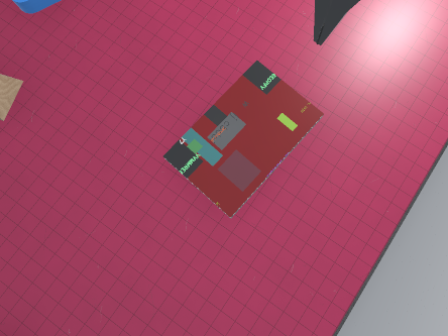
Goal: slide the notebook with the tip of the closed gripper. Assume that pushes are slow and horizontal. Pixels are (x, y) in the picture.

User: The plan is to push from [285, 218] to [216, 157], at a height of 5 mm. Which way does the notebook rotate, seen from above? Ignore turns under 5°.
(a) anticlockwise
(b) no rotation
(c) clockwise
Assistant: c
